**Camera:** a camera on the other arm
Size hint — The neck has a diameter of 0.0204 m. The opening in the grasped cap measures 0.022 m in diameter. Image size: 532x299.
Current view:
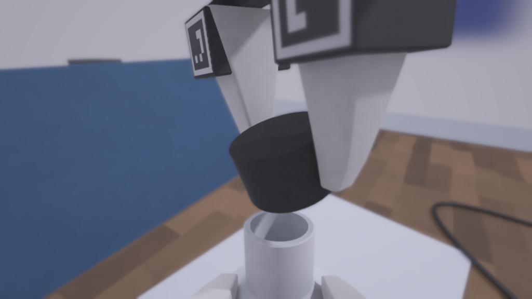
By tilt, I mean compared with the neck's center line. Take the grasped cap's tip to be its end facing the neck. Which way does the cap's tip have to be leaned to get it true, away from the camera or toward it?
Toward
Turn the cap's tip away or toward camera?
toward
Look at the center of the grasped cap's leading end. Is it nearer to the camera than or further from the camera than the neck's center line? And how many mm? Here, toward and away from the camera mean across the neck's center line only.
Further, 3.3 mm
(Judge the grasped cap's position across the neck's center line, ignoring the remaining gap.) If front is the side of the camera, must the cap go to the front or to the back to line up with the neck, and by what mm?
To the front, 3.3 mm.
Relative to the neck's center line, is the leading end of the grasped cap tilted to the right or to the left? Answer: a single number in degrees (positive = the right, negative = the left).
17
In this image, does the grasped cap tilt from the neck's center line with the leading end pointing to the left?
No
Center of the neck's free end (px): (279, 224)
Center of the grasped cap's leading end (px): (292, 181)
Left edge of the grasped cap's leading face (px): (250, 191)
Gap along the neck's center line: 12.0 mm
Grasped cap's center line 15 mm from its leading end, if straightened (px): (293, 129)
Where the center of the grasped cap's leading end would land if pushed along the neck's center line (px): (292, 218)
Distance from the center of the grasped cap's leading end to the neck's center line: 5.1 mm
